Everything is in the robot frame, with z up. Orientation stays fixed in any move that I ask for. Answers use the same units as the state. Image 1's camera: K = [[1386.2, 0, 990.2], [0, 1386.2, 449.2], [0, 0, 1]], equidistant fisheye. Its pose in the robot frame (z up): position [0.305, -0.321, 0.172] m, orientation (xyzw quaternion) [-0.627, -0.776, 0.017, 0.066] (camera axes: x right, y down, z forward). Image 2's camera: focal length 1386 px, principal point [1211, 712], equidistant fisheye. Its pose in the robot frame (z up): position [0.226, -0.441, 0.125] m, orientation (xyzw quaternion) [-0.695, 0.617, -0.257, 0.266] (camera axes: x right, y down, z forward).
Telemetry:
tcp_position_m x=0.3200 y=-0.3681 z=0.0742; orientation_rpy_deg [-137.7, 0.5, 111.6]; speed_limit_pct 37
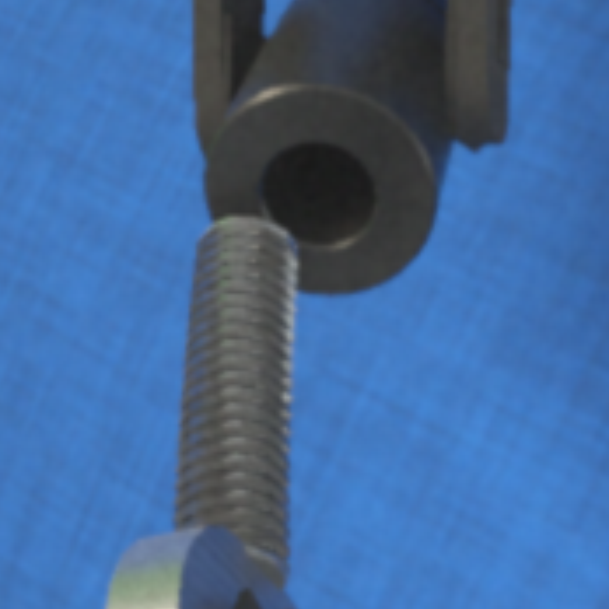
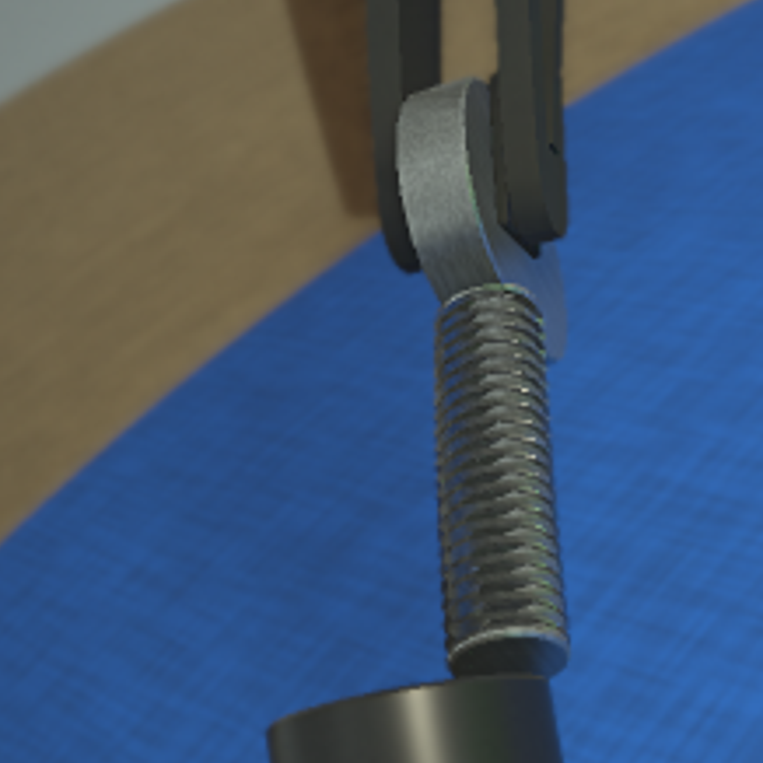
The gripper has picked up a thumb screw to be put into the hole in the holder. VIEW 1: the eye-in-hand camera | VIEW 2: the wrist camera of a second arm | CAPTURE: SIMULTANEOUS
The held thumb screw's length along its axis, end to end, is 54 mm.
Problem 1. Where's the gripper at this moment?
x=0.3200 y=-0.3681 z=0.0742
